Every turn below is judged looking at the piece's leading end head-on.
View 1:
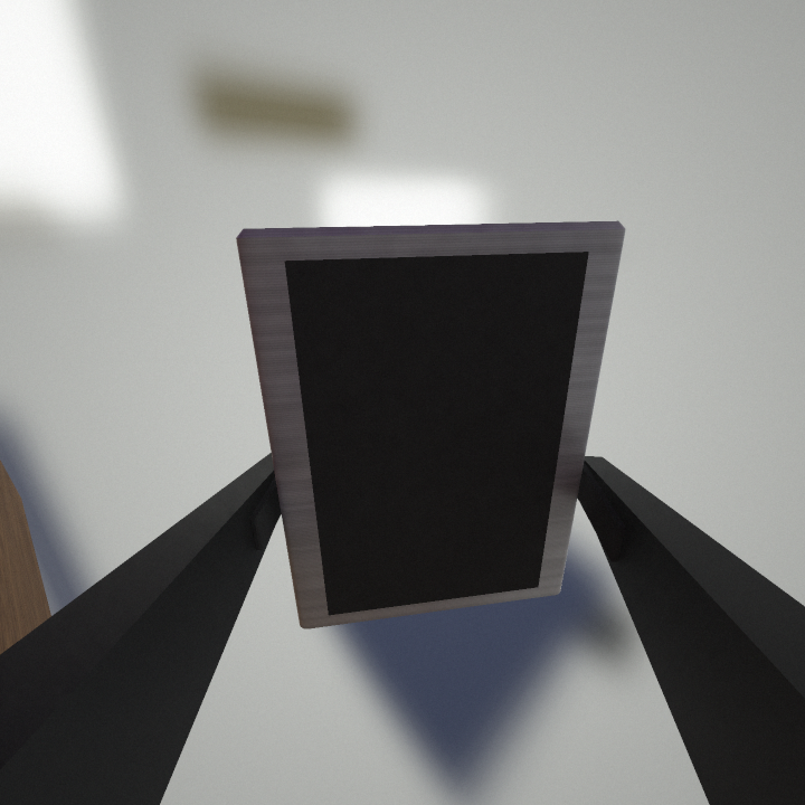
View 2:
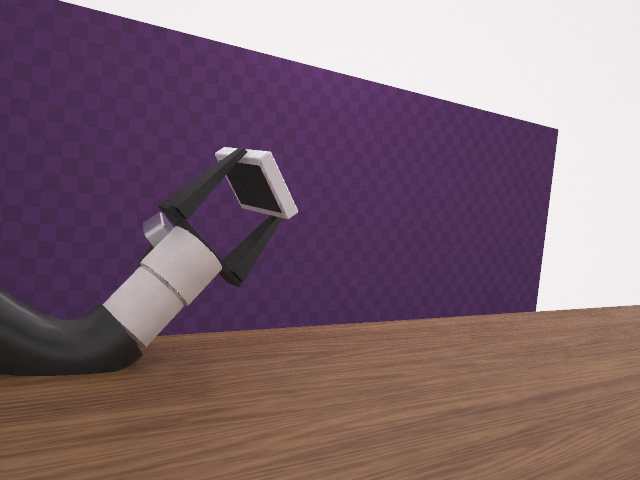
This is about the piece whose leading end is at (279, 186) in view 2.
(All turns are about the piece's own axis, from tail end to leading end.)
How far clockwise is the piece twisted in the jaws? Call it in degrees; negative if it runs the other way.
12.1
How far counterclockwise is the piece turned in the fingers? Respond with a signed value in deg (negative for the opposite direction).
-12.1
